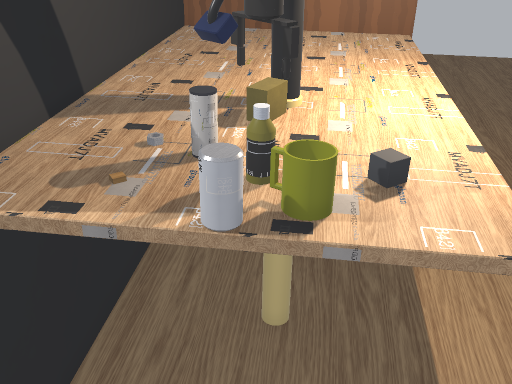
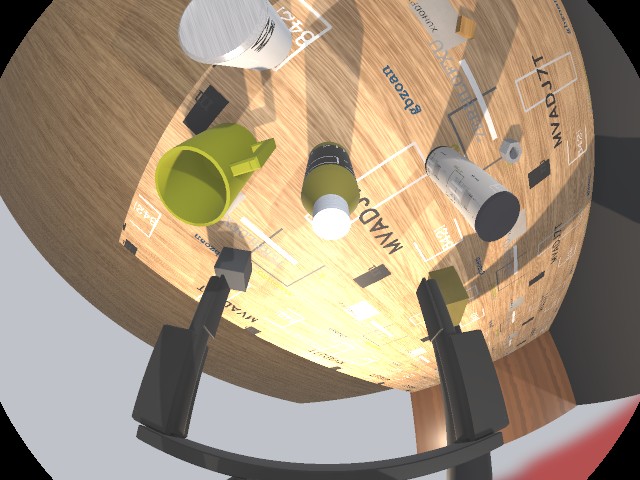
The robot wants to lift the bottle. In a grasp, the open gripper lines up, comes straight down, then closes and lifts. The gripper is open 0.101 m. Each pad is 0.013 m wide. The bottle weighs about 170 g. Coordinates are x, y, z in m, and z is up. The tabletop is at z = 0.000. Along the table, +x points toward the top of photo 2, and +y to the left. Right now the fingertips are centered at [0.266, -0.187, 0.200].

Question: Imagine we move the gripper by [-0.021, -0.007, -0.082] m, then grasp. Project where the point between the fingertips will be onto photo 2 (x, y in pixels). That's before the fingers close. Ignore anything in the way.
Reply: [332, 225]

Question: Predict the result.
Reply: It slips out as the fingers close.

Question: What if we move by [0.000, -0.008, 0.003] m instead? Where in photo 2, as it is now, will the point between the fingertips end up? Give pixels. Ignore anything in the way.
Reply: [340, 291]

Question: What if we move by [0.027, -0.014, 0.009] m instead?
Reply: [360, 260]

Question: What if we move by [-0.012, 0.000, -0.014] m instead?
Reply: [323, 280]

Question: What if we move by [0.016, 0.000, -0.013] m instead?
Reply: [323, 244]
